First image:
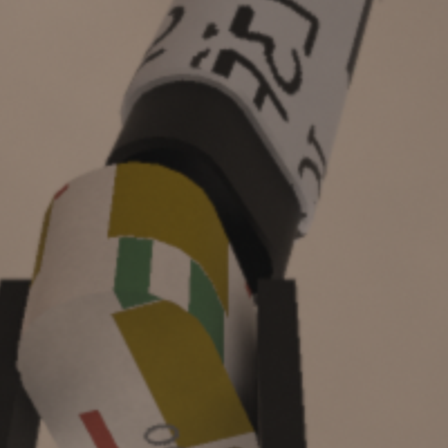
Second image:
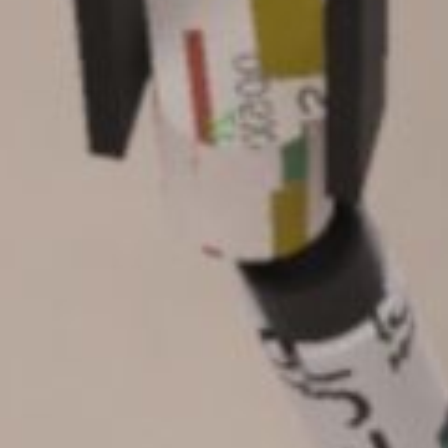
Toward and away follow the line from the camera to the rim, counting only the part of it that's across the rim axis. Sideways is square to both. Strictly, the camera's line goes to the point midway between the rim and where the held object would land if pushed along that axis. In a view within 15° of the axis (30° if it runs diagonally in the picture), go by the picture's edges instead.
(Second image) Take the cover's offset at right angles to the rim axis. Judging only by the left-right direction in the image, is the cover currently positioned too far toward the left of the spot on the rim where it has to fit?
Yes

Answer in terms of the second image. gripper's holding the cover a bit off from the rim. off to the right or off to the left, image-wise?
to the left

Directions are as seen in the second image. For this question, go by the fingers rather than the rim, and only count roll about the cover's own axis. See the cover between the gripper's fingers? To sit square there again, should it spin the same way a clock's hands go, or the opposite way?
It should spin the same way as a clock's hands, by 19°.

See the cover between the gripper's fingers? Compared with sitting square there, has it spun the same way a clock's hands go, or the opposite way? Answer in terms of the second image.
It has spun the opposite way to a clock's hands, by 19°.

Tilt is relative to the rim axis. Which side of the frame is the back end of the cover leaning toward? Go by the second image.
Right

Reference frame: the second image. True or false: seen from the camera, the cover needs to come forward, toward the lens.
True

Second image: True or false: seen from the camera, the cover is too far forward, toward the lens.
False

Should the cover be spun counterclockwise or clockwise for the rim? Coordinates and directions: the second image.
Counterclockwise
